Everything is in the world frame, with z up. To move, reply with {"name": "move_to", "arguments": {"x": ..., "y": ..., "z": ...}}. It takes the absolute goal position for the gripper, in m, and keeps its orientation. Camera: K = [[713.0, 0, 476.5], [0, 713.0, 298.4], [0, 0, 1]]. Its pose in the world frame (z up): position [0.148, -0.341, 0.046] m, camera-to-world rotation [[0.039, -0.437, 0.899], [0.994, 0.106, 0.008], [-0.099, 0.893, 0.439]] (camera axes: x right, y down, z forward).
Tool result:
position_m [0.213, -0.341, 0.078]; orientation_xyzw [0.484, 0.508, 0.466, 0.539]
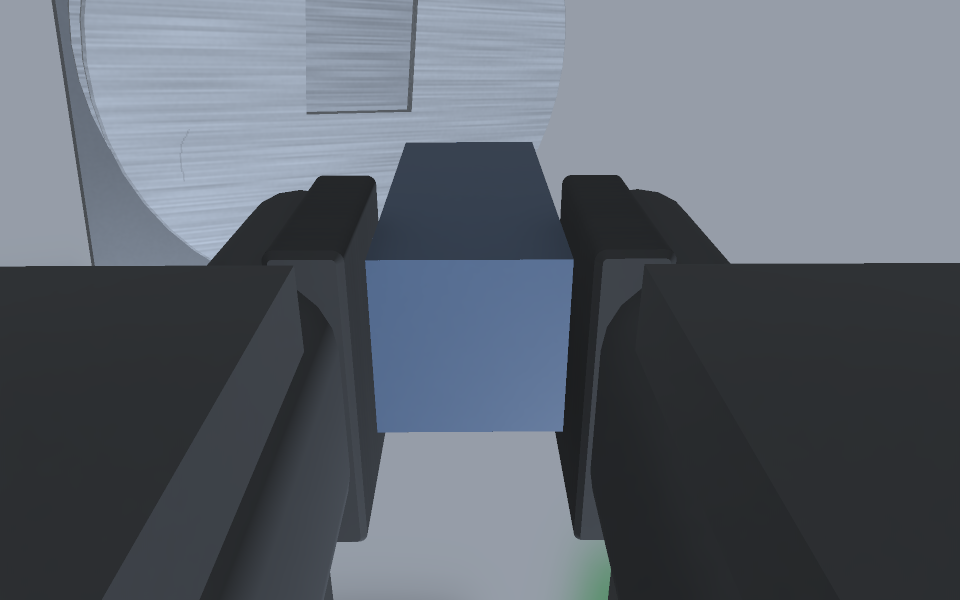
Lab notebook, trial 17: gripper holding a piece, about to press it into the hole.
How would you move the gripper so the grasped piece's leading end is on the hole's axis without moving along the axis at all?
{"name": "move_to", "arguments": {"x": 0.212, "y": -0.342, "z": 0.063}}
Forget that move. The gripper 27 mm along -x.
{"name": "move_to", "arguments": {"x": 0.186, "y": -0.341, "z": 0.078}}
